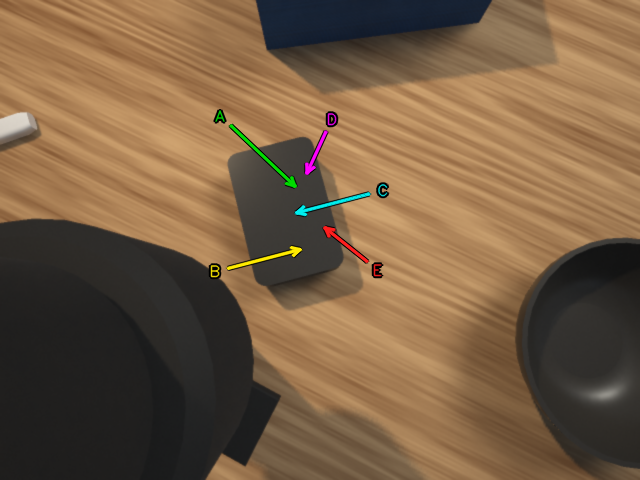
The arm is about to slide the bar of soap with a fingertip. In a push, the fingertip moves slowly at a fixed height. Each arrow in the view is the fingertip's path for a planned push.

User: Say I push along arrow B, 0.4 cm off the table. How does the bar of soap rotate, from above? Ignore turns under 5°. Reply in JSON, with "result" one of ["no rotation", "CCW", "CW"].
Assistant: {"result": "CCW"}
